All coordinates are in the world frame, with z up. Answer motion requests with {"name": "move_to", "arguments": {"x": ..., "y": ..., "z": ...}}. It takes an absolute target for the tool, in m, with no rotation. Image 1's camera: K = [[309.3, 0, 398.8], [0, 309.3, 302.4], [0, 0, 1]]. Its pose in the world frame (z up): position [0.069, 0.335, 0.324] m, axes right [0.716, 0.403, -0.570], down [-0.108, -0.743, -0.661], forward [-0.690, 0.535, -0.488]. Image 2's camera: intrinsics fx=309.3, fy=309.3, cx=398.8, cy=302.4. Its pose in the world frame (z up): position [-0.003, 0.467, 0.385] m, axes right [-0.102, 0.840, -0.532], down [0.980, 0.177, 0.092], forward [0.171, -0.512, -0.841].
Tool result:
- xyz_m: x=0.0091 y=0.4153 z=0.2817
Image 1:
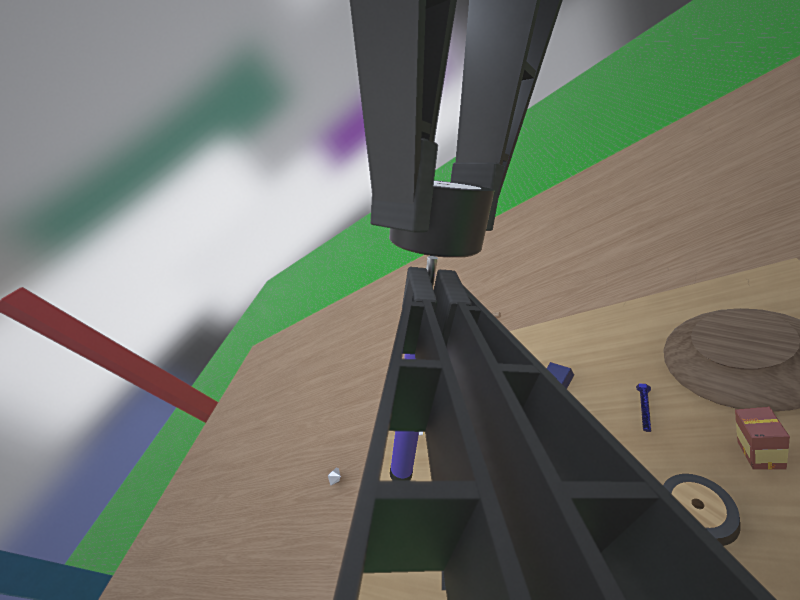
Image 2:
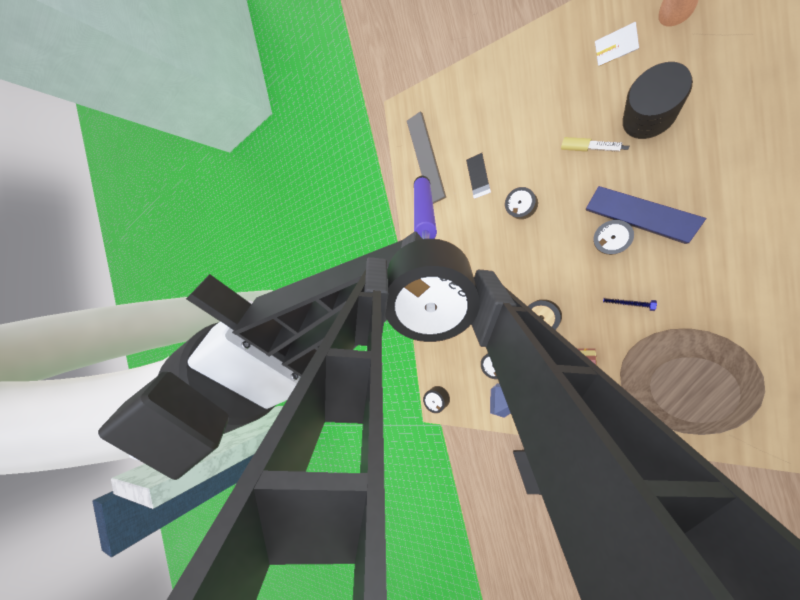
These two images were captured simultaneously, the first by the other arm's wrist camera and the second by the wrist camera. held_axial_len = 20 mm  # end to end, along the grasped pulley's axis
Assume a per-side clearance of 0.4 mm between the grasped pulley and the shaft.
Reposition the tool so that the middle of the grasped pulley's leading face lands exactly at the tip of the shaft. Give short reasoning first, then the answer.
Now at x=0.0091 y=0.4153 z=0.2817
Move by x=-0.0021 y=-0.0024 z=-0.0035
x: 0.0091 - 0.0021 = 0.0070
y: 0.4153 - 0.0024 = 0.4129
z: 0.2817 - 0.0035 = 0.2782
So: {"name": "move_to", "arguments": {"x": 0.0070, "y": 0.4129, "z": 0.2782}}
